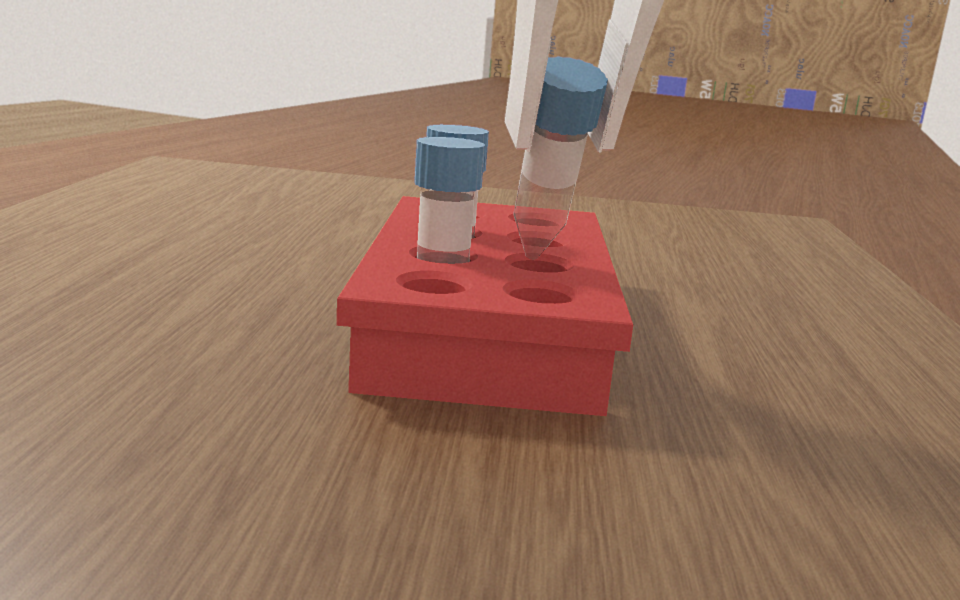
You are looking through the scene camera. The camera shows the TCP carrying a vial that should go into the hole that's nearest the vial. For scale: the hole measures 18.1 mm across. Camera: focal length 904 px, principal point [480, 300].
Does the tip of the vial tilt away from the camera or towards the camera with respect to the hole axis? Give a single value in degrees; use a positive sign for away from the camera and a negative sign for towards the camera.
21
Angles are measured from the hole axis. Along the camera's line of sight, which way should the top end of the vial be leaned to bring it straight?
Away from the camera
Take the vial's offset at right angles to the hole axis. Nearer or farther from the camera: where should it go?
nearer
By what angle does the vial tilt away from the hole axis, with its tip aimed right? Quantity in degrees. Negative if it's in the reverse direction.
-5
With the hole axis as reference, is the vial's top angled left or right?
right
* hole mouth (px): [539, 262]
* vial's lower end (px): [531, 255]
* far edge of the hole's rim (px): [539, 254]
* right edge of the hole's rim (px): [567, 265]
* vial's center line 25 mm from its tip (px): [545, 190]
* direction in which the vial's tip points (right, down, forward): [-0.13, 0.76, 0.64]
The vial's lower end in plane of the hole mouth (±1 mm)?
yes
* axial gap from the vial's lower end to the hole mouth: 0.9 mm
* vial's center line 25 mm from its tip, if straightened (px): [539, 178]
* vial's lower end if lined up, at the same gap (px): [539, 259]
